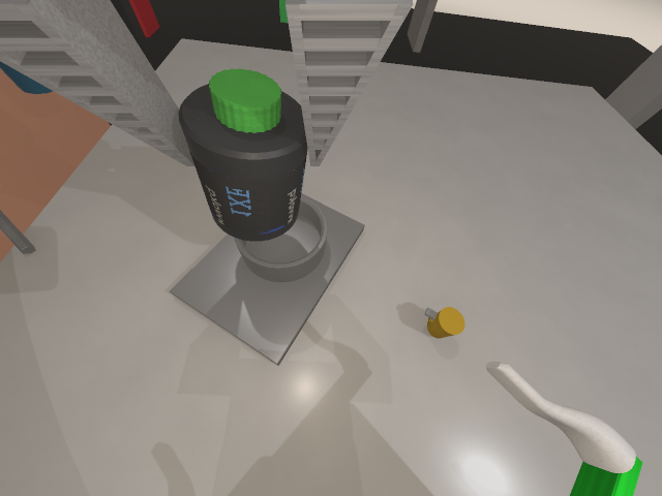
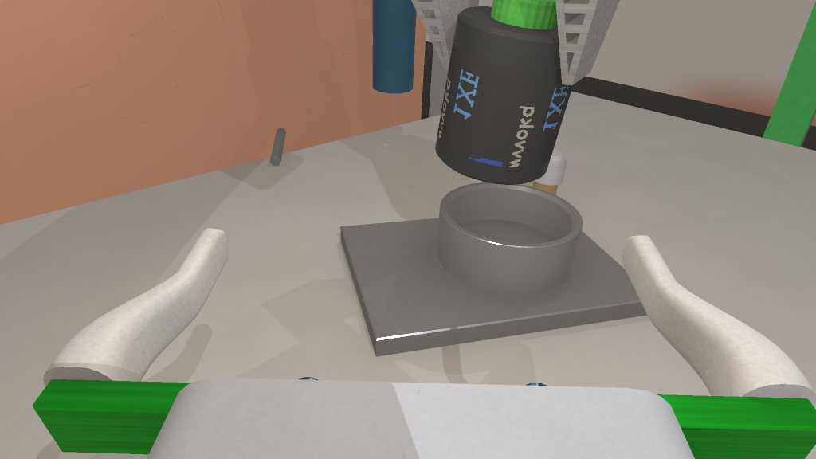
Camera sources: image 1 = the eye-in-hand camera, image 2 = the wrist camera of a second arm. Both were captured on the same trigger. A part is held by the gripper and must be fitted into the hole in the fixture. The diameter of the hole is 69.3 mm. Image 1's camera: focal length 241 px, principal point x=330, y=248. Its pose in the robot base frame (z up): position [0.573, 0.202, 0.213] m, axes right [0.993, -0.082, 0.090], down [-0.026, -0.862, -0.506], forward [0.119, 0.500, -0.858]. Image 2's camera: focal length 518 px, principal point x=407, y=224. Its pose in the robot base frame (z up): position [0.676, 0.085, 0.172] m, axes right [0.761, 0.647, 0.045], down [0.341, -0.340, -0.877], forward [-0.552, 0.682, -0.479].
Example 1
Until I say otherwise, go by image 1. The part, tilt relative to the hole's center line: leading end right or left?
Left
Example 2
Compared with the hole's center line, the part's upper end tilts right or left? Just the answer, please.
Right
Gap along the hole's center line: 27.3 mm
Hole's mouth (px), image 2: x=510, y=210
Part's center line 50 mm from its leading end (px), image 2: x=511, y=69
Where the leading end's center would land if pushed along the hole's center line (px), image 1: x=262, y=228
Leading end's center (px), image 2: x=490, y=158
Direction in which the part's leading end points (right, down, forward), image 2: [-0.13, 0.83, 0.54]
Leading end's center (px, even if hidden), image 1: x=256, y=207
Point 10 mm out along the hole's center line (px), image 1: x=280, y=218
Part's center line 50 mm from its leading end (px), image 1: x=252, y=151
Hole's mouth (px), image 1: x=281, y=225
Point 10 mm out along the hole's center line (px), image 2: x=512, y=194
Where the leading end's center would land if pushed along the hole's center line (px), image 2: x=484, y=202
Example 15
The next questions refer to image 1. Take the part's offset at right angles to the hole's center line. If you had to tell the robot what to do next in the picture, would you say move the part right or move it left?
I'd say move it right.
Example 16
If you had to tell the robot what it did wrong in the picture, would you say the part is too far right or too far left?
I'd say it's too far left.
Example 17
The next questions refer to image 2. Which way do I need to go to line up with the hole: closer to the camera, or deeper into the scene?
Closer to the camera.
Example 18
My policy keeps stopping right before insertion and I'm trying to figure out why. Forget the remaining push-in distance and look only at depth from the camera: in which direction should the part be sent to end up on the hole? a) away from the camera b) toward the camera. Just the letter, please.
b
